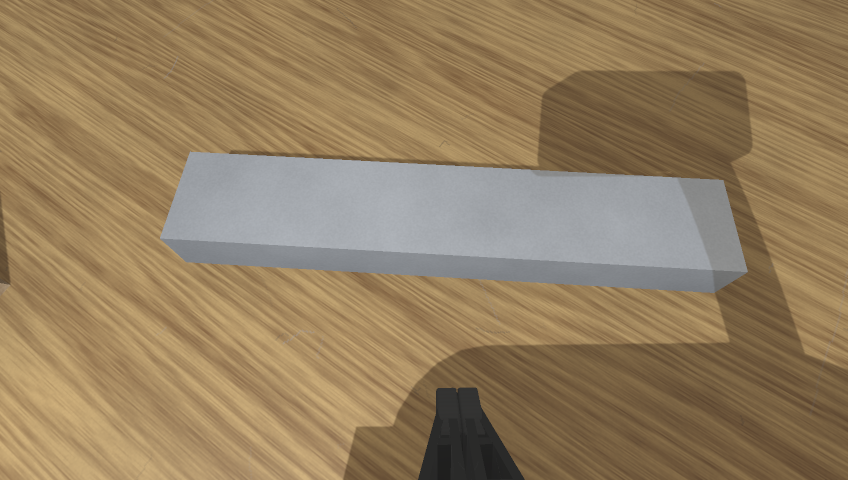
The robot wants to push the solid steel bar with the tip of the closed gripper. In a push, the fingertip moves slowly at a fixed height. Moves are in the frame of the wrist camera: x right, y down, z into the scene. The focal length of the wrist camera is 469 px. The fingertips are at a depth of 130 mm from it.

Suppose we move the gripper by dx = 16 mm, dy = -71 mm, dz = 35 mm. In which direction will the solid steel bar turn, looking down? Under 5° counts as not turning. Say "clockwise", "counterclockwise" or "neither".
counterclockwise

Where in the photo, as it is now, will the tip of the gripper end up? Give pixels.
(496, 170)

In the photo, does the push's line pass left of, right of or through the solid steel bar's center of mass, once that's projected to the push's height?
Right of it

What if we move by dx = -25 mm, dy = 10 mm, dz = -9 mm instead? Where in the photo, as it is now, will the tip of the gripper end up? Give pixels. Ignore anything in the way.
(362, 457)

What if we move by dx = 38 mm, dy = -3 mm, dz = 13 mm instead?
(578, 381)
